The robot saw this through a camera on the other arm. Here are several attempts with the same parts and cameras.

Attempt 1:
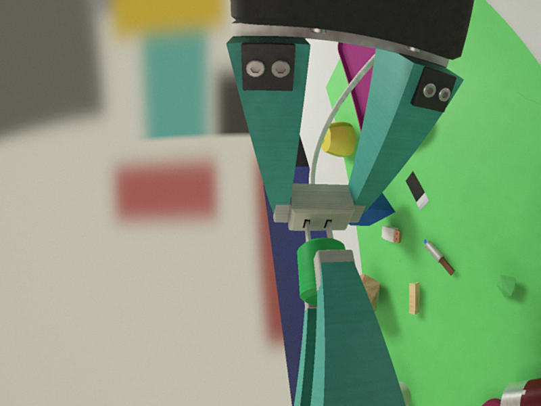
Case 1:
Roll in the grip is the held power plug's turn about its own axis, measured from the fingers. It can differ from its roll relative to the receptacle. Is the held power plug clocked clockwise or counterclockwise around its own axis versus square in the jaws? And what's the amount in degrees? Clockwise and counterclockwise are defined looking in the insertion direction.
0.0°
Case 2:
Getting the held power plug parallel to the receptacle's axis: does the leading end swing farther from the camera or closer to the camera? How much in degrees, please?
0.0°
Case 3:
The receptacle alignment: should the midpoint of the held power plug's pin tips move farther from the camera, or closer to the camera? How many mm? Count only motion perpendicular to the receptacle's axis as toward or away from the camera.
0.0 mm
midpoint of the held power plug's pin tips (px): (317, 224)
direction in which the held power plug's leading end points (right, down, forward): [0.01, -0.75, 0.66]

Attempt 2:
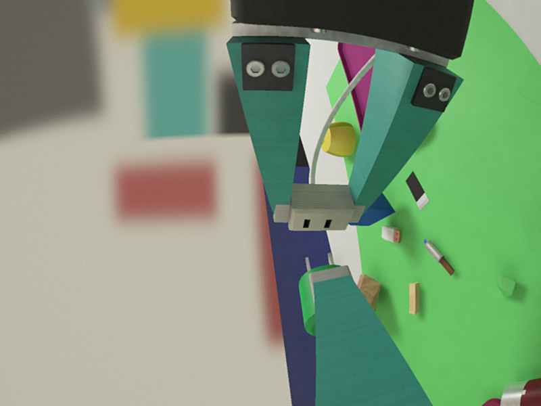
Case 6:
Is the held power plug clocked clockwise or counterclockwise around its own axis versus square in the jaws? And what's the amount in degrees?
0.0°
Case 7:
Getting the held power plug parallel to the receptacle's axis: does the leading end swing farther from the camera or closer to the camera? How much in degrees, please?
closer, 20.1°
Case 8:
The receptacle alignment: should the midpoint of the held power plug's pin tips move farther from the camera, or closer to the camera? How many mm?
closer, 6.9 mm
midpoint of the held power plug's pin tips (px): (318, 258)
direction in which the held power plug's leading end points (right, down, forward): [0.00, -0.46, 0.89]

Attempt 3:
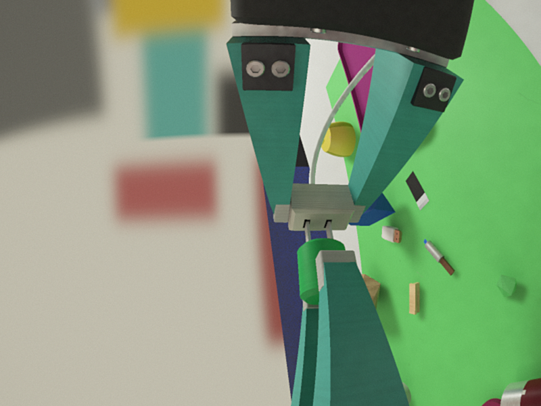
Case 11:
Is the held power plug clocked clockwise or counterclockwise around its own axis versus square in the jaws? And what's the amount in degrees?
counterclockwise, 3.3°
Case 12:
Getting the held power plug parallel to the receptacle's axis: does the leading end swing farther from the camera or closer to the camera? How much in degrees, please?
0.0°
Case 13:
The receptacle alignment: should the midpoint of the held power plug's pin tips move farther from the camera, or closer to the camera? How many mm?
closer, 0.3 mm
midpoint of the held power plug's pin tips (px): (317, 224)
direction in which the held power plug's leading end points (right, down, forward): [0.01, -0.75, 0.66]

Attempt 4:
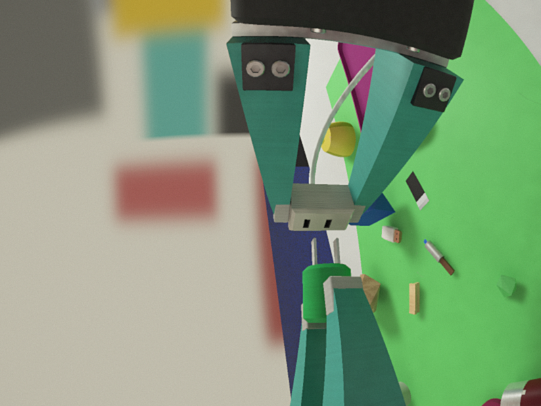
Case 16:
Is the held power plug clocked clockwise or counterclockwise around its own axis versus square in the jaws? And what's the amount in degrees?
counterclockwise, 10.5°
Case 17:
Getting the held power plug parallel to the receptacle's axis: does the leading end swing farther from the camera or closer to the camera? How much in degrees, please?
farther, 14.4°
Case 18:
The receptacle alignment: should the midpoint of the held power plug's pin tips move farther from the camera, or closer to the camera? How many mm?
closer, 1.3 mm
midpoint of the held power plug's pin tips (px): (324, 239)
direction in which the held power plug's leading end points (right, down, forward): [0.02, -0.90, 0.44]

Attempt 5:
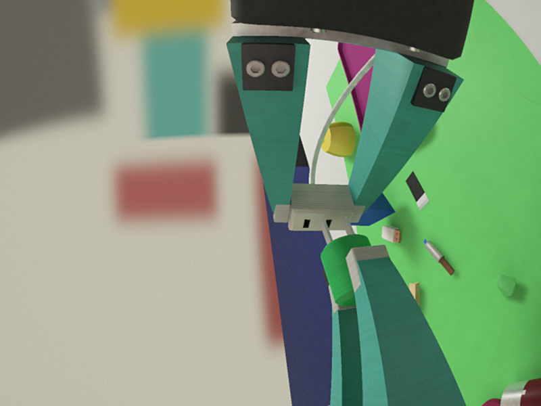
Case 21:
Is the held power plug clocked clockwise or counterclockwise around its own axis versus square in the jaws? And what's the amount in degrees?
counterclockwise, 3.2°
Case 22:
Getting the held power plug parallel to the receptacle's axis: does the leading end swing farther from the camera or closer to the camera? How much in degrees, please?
farther, 3.1°
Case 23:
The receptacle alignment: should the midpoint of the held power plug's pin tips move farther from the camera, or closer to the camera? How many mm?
farther, 6.3 mm
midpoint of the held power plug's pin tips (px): (333, 221)
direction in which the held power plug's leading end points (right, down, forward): [-0.16, -0.74, 0.65]

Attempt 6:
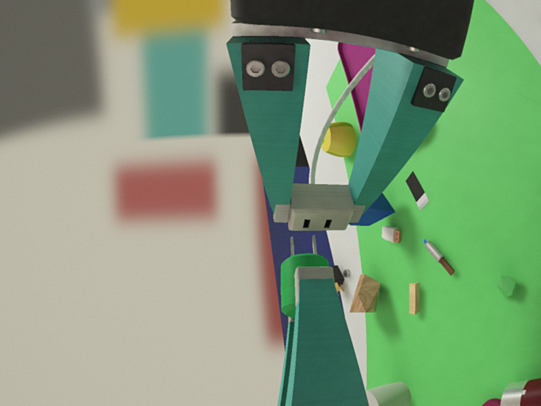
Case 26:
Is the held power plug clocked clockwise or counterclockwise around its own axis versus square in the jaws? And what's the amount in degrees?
counterclockwise, 9.1°
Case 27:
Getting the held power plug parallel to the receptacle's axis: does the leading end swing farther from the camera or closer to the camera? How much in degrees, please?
closer, 1.5°
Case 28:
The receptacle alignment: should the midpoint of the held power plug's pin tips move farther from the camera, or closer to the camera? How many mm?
closer, 5.5 mm
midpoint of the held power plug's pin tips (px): (302, 238)
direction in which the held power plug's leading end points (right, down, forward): [0.03, -0.73, 0.68]

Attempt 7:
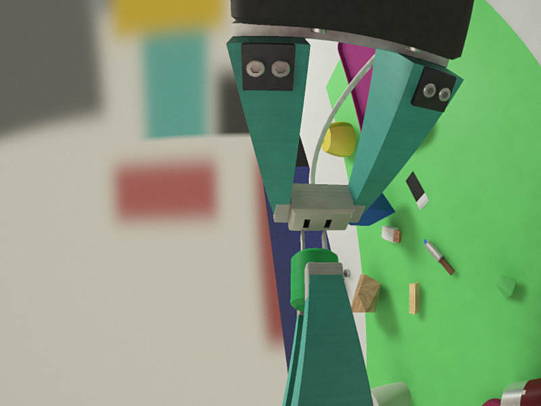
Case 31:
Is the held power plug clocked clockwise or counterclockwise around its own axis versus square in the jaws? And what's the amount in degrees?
0.0°
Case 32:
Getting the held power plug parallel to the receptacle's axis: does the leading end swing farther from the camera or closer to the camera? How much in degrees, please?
farther, 0.9°
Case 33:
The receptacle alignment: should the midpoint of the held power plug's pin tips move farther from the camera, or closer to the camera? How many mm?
closer, 4.9 mm
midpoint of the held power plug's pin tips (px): (313, 232)
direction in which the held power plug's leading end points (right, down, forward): [0.06, -0.77, 0.64]

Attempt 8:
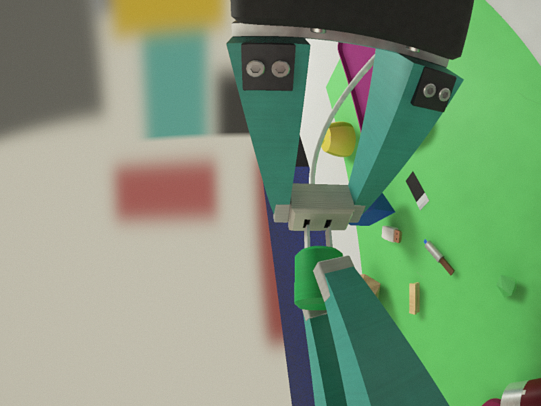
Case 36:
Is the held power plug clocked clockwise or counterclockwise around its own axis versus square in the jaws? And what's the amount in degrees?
clockwise, 0.3°
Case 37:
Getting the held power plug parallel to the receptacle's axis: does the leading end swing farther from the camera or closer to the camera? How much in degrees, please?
farther, 5.6°
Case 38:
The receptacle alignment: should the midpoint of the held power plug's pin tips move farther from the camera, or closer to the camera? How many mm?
farther, 0.4 mm
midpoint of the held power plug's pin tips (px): (317, 227)
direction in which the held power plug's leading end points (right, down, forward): [0.06, -0.82, 0.57]
